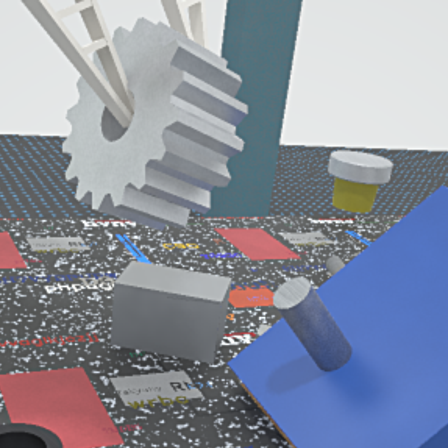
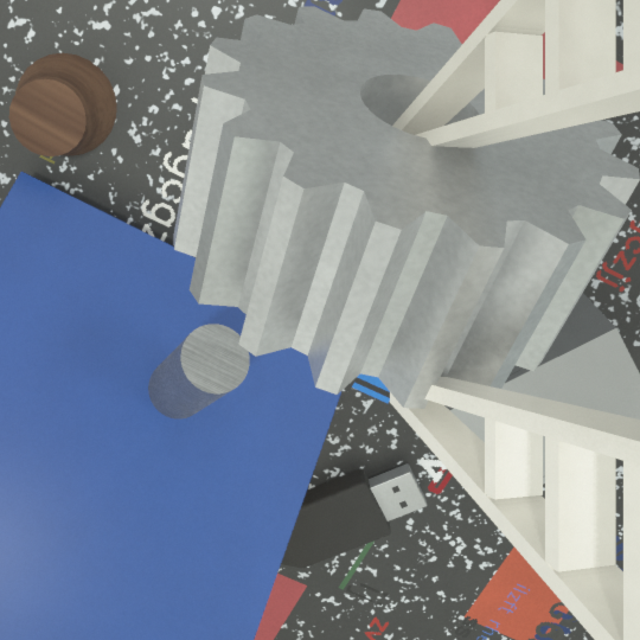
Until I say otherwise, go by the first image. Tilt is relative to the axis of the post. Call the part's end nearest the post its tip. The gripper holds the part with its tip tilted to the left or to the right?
The tip is tilted to the right.

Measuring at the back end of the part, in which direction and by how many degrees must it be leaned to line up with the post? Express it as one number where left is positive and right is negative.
-24°

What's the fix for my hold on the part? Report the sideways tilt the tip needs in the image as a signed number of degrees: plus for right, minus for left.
-24°

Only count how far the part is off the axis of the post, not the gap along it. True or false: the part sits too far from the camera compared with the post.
True

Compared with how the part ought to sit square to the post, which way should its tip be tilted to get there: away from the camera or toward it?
Toward it

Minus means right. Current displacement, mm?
2 mm

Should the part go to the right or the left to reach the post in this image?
The right

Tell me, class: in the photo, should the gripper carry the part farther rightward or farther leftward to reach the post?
It should carry it farther rightward.
